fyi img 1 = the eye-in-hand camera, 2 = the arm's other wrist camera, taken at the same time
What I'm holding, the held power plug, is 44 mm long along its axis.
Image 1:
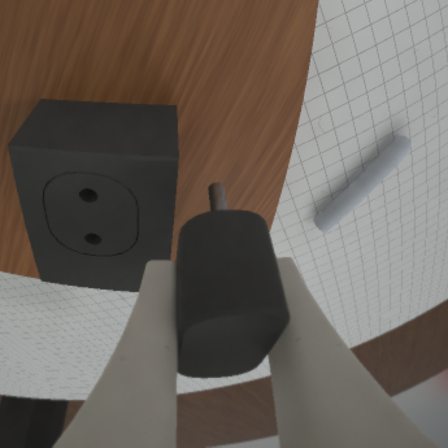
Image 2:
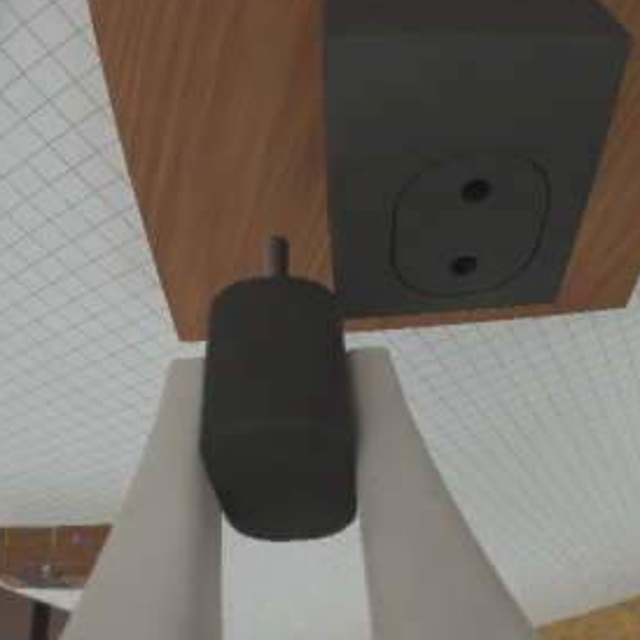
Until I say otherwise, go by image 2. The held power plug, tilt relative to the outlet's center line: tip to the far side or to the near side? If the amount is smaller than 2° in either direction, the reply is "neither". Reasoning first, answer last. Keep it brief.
If it were straight, the held power plug would be seen about 48° from end-on
It's seen about 45° from end-on
Its back end leans 48 - 45 = 3° to the near side, so its tip points to the far side
=> far side
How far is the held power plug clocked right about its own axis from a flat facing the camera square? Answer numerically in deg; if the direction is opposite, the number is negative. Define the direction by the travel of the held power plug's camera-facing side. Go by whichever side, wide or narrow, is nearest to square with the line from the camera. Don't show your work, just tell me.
-5
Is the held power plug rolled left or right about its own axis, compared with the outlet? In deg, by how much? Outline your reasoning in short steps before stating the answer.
Across its tip, its midline runs from (269, 281) to (291, 280)
Matched to the outlet, that would run from (269, 281) to (291, 280)
So it's rolled about 0°
=> 0°
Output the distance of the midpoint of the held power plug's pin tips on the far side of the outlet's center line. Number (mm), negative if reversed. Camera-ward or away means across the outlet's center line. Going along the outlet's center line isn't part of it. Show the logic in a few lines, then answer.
Image 2: tip at (280, 281), outlet at (470, 230)
Image 1: tip at (211, 211), outlet at (90, 218)
Let g be the gap along the axis, d the offset away from image 2's camera, and s the offset to the right in image 2
s ≈ -36.2 mm
In image 2 it looks -1.5 mm out along the axis: 0.72 g + 0.68 d + 0.15 s = -1.5
In image 1 it looks -9.6 mm out along the axis: 0.72 g - 0.65 d + 0.26 s = -9.6
Solving: g = 2.5 mm, d = 3.1 mm
=> 3.1
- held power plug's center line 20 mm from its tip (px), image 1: (218, 267)
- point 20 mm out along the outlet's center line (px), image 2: (495, 314)
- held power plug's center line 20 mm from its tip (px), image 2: (281, 366)
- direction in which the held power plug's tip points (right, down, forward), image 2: [-0.10, -0.66, 0.75]
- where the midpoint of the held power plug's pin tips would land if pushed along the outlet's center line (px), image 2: (280, 272)
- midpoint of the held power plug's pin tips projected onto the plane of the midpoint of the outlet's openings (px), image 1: (211, 205)
